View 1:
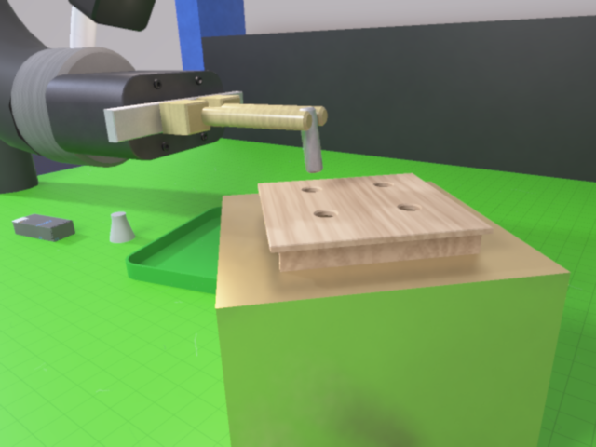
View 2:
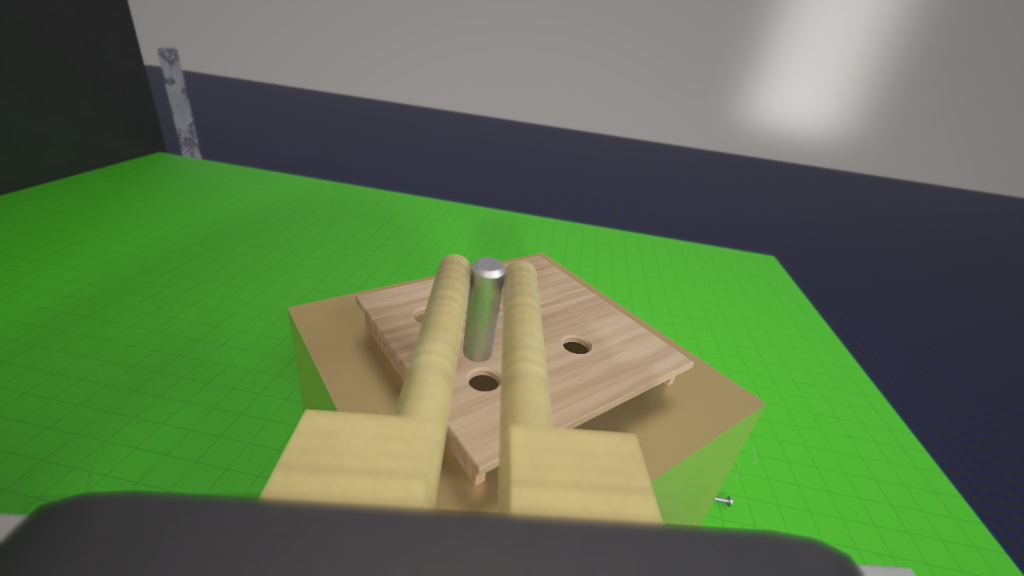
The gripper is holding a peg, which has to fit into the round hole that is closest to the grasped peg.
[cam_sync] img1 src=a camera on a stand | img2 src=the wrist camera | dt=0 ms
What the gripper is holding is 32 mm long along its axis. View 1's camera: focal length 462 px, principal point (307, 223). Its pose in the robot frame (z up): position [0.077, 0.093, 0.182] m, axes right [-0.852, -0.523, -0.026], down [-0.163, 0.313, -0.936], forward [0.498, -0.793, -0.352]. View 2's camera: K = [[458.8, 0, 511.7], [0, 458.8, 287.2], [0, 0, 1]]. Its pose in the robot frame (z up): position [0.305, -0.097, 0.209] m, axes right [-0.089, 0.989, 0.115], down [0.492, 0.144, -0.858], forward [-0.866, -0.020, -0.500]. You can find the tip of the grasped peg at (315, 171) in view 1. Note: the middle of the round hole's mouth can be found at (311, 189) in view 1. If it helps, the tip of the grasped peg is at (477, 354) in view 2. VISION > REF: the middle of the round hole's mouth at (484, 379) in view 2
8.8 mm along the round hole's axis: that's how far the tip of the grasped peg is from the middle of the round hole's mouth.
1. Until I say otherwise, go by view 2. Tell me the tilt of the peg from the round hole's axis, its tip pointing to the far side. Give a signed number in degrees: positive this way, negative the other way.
+6
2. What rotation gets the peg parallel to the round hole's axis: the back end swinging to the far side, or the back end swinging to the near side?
far side
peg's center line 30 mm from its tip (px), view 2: (488, 271)
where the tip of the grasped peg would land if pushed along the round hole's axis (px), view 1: (315, 188)
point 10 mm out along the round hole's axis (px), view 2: (486, 353)
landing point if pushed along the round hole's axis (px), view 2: (475, 376)
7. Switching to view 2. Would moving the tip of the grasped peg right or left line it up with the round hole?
right
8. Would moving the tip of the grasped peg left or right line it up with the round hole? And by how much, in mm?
right, 2.8 mm
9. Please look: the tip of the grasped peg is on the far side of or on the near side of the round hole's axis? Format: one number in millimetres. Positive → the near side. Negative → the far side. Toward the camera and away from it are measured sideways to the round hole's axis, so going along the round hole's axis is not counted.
-0.7
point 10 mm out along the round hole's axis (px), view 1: (311, 170)
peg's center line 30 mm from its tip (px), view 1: (307, 112)
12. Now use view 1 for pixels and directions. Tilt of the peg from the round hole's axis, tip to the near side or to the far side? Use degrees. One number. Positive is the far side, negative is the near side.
-1
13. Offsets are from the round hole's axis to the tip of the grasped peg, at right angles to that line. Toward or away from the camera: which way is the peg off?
Away from the camera
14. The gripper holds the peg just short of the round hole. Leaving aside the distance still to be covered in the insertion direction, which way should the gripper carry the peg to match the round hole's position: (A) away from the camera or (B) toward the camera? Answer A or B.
B
